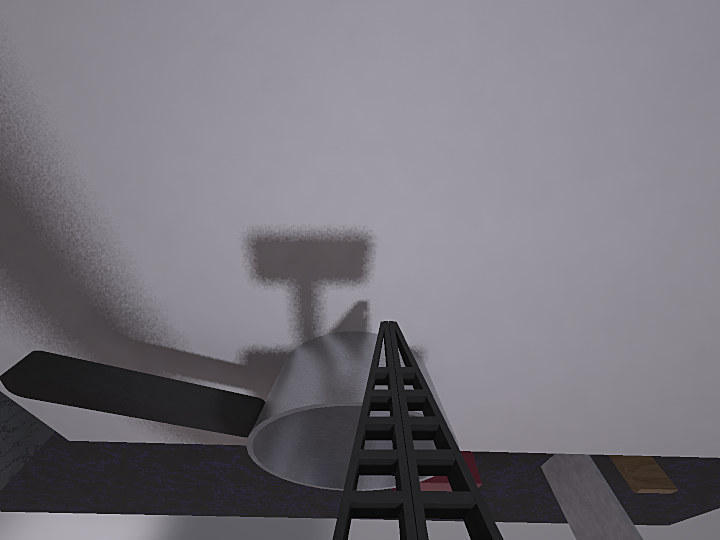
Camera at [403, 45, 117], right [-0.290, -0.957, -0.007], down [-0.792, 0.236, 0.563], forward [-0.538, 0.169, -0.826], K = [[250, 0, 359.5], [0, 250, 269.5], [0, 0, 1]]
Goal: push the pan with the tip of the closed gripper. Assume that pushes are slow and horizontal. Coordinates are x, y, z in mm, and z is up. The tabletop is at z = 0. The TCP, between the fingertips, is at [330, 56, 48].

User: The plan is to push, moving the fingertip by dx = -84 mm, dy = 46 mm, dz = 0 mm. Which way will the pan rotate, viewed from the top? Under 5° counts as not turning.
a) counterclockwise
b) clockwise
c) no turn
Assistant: c

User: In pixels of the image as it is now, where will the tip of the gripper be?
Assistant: [346, 433]

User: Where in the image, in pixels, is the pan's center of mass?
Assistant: [343, 402]
